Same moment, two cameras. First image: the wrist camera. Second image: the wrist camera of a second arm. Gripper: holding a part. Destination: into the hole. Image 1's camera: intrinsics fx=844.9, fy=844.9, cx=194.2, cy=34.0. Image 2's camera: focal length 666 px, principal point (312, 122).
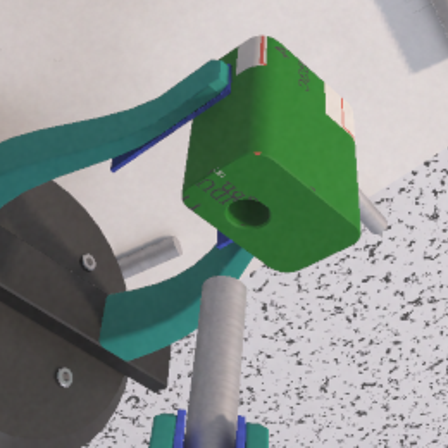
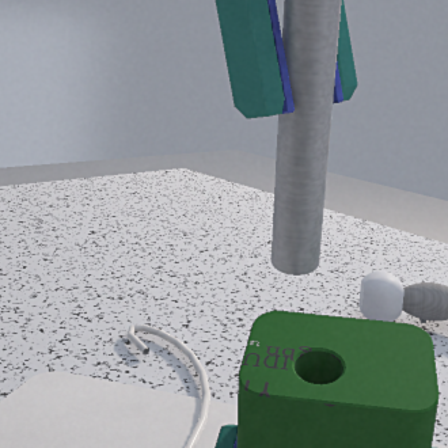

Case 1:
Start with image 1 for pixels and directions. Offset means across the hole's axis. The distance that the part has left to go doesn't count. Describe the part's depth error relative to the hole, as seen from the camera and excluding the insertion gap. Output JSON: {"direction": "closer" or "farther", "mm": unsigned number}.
{"direction": "closer", "mm": 3.7}
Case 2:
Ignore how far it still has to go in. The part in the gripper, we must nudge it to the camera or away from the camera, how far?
Away from the camera, 3.7 mm.
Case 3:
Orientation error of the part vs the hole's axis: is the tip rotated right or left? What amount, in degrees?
1° right
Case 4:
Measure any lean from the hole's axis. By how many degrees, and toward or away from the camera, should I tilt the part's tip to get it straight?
2 degrees, away from the camera.
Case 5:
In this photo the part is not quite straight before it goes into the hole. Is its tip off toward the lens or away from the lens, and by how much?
Toward the lens, 2°
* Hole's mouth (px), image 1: (248, 214)
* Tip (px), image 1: (224, 288)
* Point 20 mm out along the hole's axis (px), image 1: (242, 305)
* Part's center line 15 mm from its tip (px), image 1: (216, 371)
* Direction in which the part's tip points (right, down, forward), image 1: [0.11, -0.66, 0.75]
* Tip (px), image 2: (295, 260)
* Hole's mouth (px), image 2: (318, 365)
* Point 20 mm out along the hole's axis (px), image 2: (325, 261)
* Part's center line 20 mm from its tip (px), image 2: (302, 146)
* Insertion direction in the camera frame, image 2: [-0.05, 0.94, 0.34]
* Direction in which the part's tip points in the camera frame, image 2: [-0.07, 0.92, 0.38]
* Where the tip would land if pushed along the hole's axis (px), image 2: (290, 360)
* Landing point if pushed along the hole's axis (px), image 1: (232, 200)
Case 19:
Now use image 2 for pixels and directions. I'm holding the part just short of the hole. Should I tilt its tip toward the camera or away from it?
Toward the camera.
